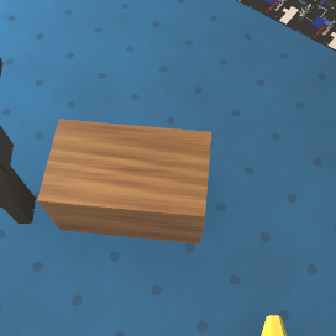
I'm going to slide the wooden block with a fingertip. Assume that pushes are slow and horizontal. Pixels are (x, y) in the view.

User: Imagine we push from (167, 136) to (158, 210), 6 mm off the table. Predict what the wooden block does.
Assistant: It slides, and turns clockwise by about 35° (seen from above).
